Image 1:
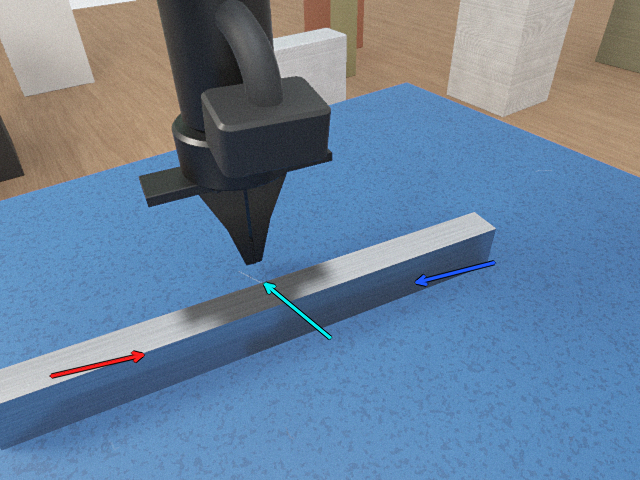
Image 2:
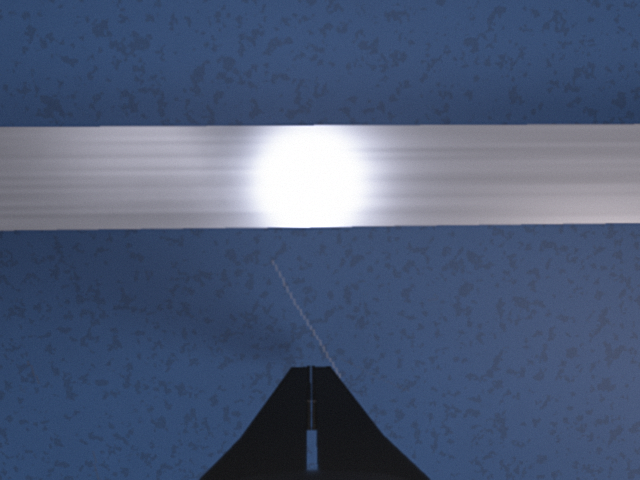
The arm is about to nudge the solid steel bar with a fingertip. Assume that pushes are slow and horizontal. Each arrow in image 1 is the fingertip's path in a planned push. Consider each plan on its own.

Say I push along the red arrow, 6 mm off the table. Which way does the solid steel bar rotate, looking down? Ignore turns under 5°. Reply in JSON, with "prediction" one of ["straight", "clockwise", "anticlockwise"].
{"prediction": "straight"}

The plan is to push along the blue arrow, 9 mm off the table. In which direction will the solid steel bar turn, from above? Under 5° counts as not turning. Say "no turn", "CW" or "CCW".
no turn

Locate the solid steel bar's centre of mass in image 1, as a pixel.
(278, 311)
